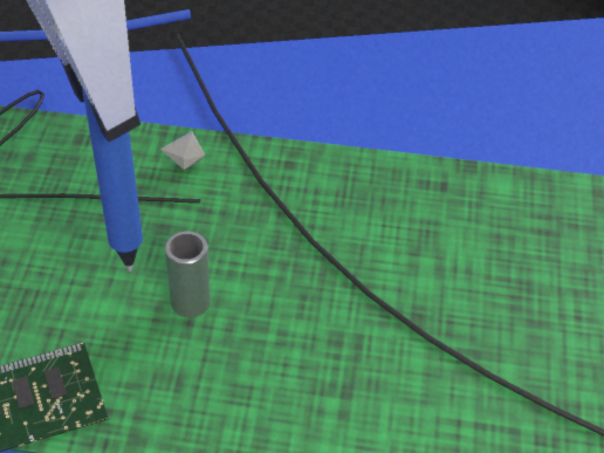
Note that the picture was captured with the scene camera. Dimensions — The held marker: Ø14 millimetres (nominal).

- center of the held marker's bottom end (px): [130, 270]
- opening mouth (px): [186, 246]
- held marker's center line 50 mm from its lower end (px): [117, 186]
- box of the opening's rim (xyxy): [169, 233, 203, 259]
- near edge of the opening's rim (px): [188, 259]
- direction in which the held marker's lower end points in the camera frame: [0.01, 0.61, 0.79]

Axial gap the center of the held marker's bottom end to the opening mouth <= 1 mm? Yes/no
yes
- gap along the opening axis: 0.1 mm
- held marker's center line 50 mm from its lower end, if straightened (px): [117, 186]
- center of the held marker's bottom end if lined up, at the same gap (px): [186, 246]
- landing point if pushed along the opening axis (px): [130, 270]

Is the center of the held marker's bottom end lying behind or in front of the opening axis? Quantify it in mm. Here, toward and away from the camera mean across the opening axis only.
in front, 9.8 mm

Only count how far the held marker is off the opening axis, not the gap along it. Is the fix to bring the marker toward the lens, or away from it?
Away from the lens, 9.8 mm.

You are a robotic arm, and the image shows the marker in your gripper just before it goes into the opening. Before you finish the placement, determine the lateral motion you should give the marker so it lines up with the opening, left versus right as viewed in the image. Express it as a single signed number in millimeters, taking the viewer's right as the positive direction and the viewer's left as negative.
+24.7 mm

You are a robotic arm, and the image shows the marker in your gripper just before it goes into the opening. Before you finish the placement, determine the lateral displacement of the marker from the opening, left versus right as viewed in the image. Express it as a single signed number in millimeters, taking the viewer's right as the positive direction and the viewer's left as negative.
-24.7 mm
